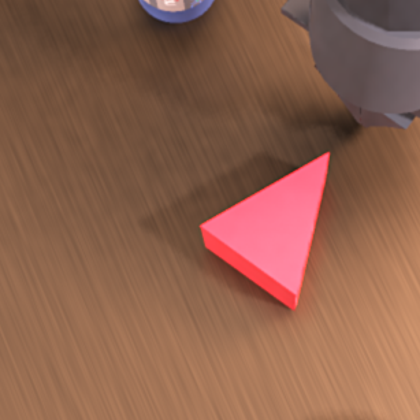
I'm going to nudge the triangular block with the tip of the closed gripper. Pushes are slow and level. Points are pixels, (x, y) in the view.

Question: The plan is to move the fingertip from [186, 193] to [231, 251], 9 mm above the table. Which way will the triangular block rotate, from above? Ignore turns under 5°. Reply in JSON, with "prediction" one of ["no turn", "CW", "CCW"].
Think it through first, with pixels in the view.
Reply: In the view, it goes mostly down.
The center of mass is at [275, 234]. Projected to the push's height, it's at [275, 240].
The push's line passes left of the center of mass.
Pushing down, left of the center of mass, turns it counterclockwise.
Answer: {"prediction": "CCW"}
